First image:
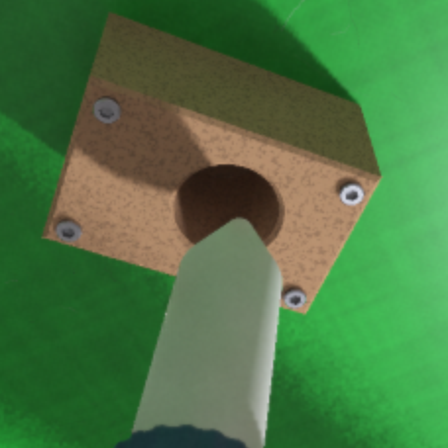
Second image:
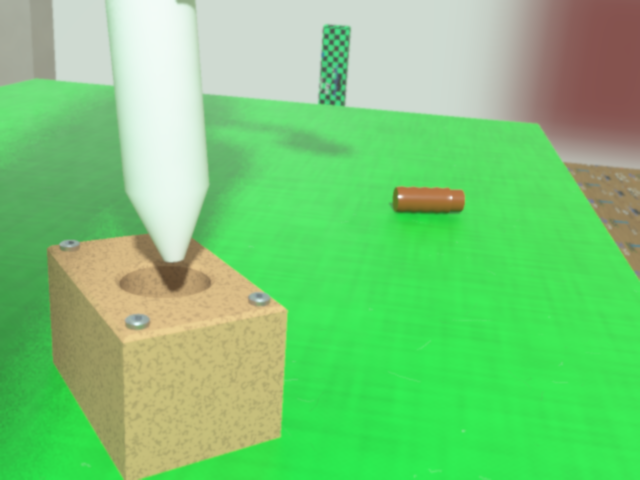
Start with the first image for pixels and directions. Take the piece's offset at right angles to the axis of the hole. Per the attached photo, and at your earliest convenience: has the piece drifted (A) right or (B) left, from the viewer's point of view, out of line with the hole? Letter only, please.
A

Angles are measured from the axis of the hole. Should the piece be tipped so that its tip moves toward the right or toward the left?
Its tip should move toward the left.

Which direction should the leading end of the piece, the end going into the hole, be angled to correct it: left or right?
left

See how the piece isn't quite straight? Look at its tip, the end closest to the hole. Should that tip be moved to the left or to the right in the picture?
Left
